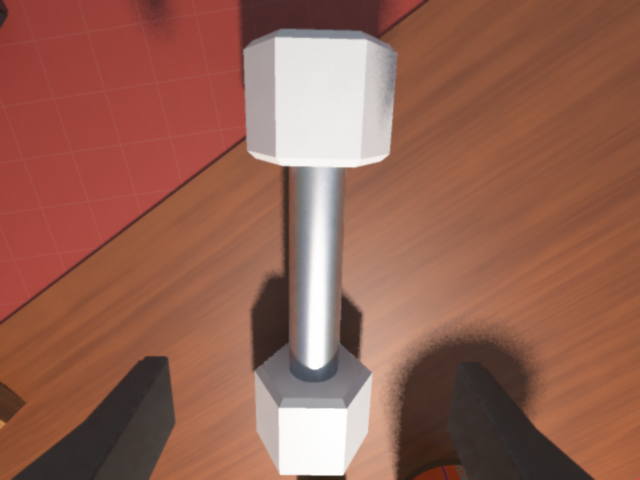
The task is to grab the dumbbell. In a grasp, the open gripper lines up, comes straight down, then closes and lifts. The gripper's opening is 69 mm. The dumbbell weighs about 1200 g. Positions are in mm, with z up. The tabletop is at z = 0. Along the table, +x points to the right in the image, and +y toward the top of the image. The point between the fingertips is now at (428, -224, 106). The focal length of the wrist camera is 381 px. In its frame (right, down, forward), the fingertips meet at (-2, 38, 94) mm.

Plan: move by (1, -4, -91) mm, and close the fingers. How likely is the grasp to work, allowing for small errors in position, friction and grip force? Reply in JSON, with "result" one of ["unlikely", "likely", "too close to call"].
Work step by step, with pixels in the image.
Open fingertips: (245, 267) and (389, 270)
Their height above the table: 15 mm
Way in: clear.
The fingers overlap it by 23 mm from their tips.
Width at the pads: 23 mm
Once gripped, the pads press on it head-on.
Weight: about 1200 g
Center of mass: (315, 272), 3 mm horizontally from the middle of where it's gripped
The pads can hold that.
Answer: {"result": "likely"}

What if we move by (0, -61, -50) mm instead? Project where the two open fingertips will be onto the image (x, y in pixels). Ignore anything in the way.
(233, 431) and (397, 433)
